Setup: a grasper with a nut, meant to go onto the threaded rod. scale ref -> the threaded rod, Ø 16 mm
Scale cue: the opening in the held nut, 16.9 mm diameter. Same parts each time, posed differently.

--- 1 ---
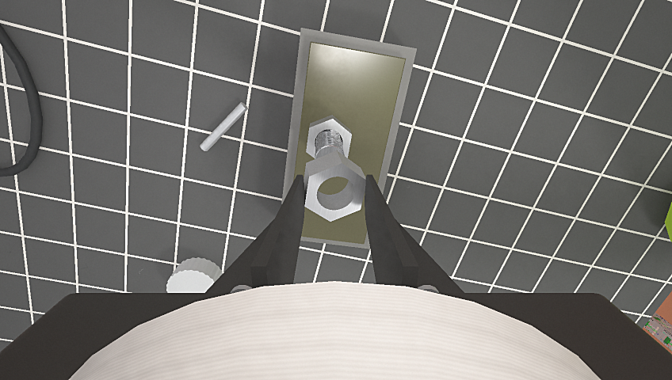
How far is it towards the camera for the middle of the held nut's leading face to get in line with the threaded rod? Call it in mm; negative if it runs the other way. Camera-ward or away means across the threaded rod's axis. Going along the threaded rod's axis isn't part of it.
4
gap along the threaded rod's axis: 16 mm

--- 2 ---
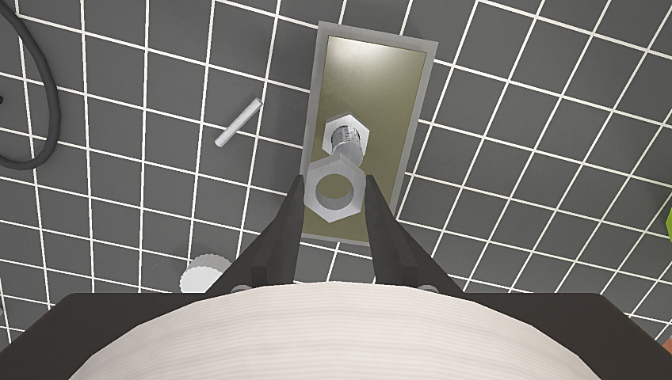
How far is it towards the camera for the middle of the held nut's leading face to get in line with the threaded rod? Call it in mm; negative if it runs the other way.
9
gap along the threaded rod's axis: 11 mm

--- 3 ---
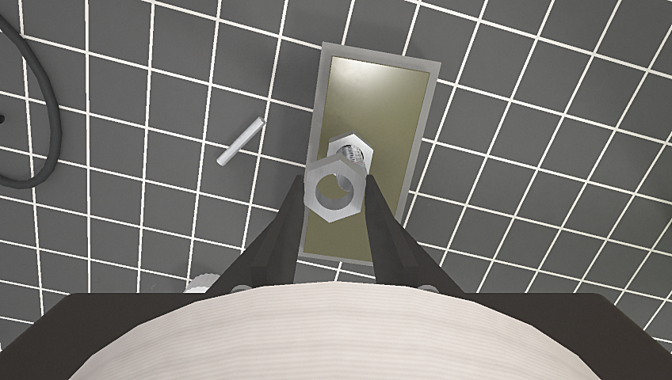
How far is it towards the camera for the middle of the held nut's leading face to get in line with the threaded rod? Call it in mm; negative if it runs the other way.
0
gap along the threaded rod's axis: 5 mm

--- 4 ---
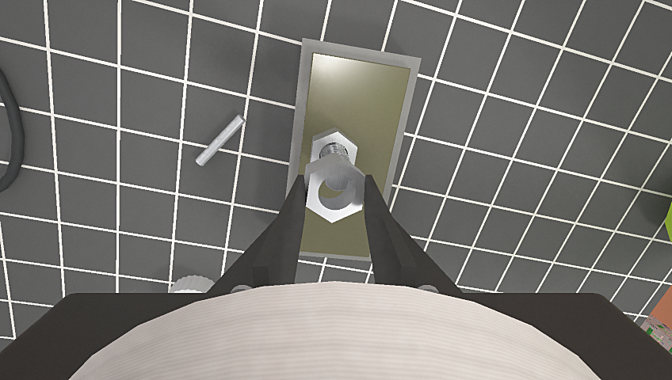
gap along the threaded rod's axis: 6 mm

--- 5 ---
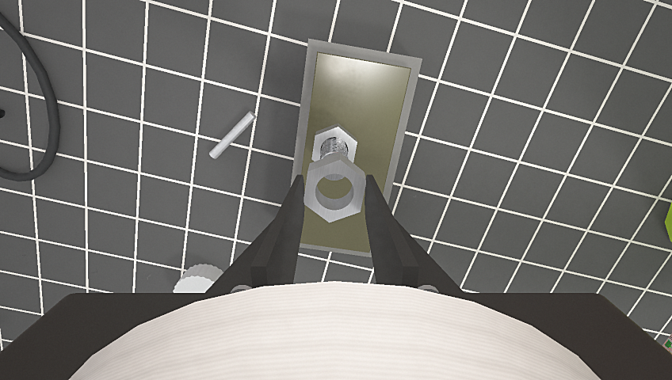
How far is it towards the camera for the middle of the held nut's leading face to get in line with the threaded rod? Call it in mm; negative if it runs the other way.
3
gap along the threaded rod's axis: 16 mm

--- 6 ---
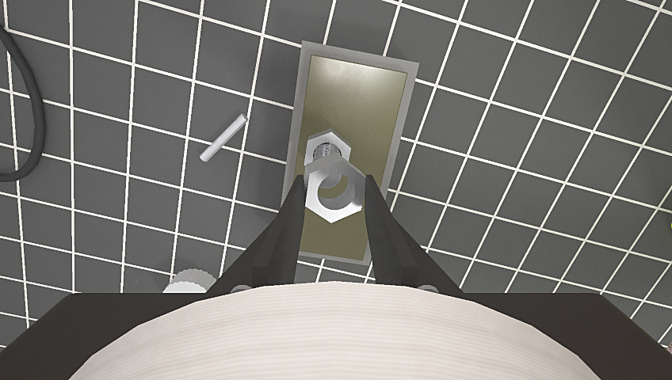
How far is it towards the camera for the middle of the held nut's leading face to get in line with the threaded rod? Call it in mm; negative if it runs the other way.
1
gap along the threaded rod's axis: 9 mm

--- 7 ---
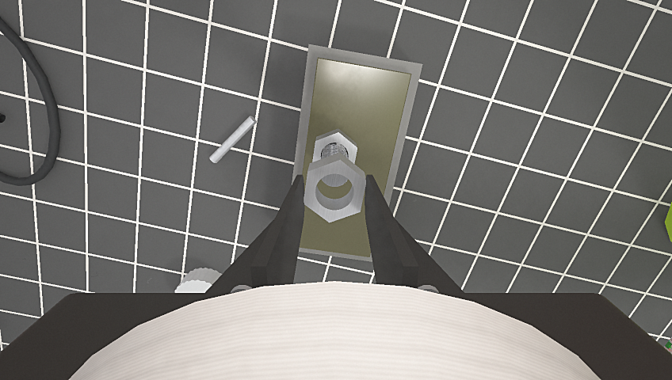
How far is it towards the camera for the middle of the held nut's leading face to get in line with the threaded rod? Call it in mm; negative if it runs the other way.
0
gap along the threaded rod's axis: 15 mm

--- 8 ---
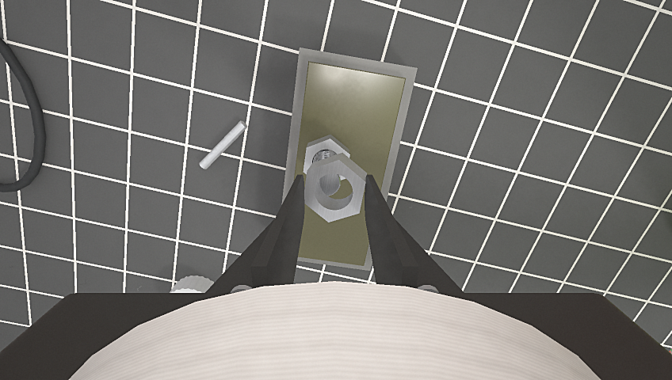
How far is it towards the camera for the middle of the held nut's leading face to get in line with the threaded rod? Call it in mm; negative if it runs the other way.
-2
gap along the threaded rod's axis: 7 mm
